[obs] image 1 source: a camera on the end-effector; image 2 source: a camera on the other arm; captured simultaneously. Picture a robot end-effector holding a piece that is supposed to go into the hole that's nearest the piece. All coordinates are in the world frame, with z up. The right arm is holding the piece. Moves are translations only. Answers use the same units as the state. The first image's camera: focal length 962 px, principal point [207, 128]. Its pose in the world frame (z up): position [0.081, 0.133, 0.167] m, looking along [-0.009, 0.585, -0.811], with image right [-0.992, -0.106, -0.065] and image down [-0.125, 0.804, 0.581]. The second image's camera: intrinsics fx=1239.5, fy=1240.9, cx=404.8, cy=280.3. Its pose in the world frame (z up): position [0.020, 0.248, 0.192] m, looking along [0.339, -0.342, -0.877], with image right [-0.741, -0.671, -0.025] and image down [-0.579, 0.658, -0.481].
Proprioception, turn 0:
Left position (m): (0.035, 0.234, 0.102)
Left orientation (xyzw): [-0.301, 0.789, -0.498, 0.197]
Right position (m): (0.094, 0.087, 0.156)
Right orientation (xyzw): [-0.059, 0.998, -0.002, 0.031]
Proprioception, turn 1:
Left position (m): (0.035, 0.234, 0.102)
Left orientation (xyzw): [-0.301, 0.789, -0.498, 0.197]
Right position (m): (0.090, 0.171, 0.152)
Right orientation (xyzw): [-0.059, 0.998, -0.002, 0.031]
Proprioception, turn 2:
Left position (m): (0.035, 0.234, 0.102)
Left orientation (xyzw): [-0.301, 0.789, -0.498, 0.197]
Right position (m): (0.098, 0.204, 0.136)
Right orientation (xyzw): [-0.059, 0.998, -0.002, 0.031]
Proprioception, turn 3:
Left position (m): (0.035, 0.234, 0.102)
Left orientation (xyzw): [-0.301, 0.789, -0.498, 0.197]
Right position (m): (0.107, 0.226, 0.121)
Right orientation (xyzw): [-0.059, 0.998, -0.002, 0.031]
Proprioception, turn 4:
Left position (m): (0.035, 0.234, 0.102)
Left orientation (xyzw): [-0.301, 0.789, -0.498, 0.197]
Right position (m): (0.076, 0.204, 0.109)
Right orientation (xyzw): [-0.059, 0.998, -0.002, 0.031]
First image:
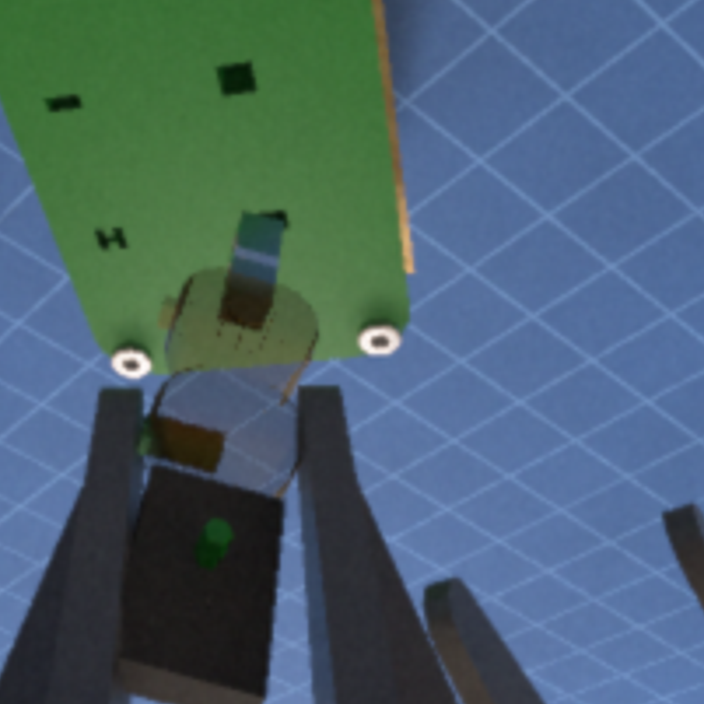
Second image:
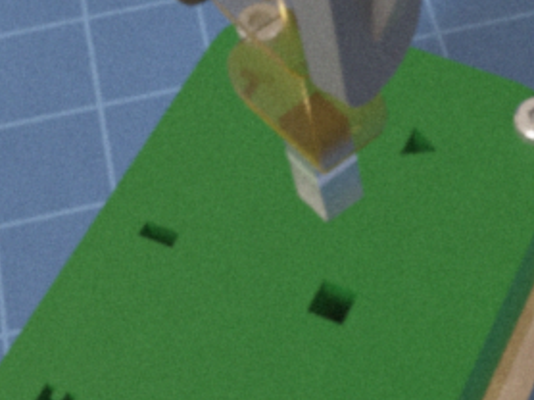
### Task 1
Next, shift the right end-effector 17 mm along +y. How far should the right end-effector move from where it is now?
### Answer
(0.000, 0.017, 0.000)
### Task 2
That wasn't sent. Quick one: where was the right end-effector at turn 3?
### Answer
(0.107, 0.226, 0.121)
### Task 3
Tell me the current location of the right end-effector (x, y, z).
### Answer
(0.076, 0.204, 0.109)
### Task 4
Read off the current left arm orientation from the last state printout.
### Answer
[-0.301, 0.789, -0.498, 0.197]
